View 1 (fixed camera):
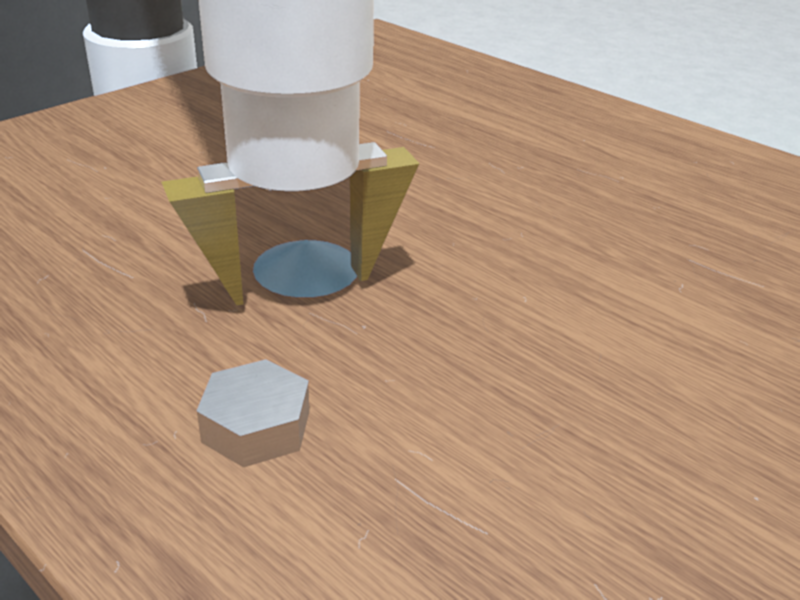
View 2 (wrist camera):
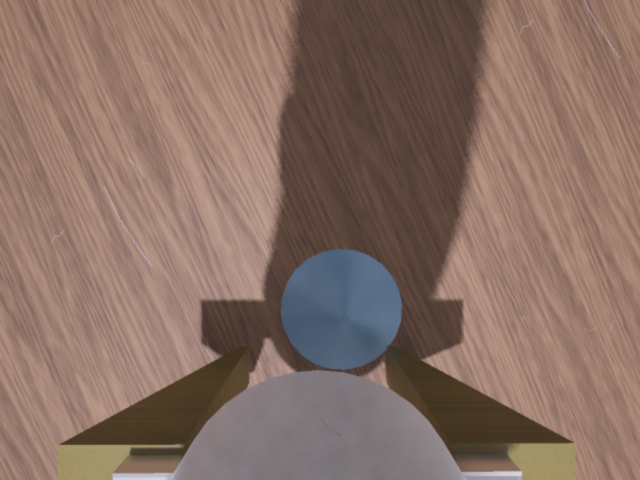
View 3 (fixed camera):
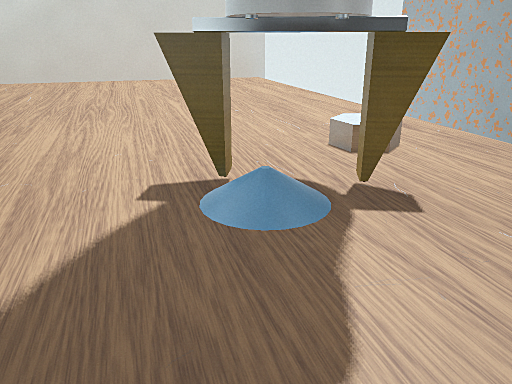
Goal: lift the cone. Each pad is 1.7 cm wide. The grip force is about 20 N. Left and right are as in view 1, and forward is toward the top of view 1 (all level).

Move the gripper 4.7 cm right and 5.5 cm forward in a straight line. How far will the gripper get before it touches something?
About 2.7 cm
